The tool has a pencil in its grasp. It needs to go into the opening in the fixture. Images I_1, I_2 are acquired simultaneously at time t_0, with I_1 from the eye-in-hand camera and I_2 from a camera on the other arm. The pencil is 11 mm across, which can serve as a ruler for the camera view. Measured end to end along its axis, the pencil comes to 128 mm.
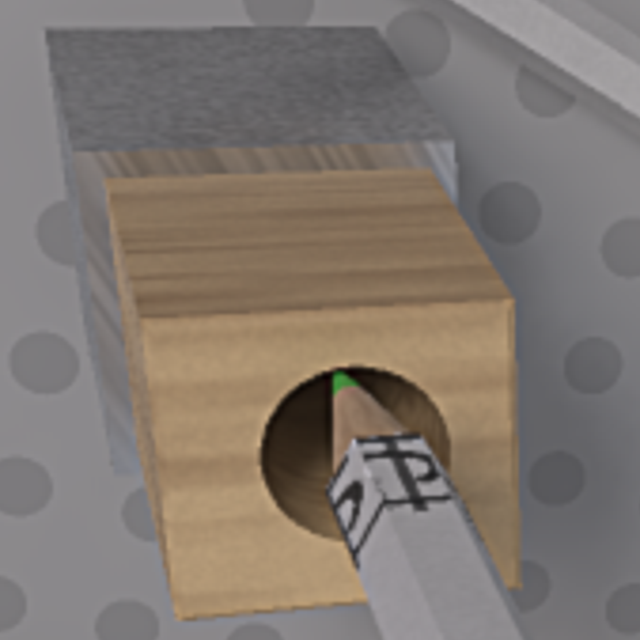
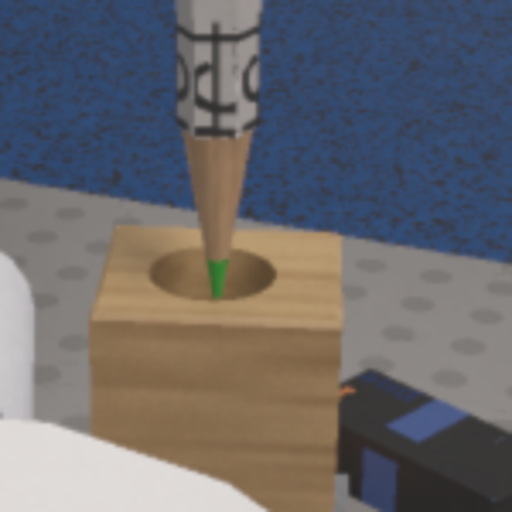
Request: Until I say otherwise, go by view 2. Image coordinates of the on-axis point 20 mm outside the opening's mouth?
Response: (214, 141)
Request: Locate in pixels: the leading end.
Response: (216, 297)
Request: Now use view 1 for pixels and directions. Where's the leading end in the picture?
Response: (339, 377)
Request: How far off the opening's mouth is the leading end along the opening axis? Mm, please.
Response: 0.2 mm
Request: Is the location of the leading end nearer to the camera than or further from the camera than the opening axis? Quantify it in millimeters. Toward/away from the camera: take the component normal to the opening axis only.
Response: 8.1 mm nearer
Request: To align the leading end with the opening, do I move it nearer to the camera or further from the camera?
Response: Further
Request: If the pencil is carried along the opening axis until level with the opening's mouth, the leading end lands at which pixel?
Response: (339, 377)
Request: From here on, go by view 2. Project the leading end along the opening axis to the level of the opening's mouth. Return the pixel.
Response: (216, 298)
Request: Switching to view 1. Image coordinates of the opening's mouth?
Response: (356, 456)
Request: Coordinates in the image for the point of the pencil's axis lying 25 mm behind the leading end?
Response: (389, 486)
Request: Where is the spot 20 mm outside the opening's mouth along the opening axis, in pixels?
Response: (393, 543)
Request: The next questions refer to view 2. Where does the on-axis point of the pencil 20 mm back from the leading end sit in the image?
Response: (217, 161)
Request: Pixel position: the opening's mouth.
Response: (212, 273)
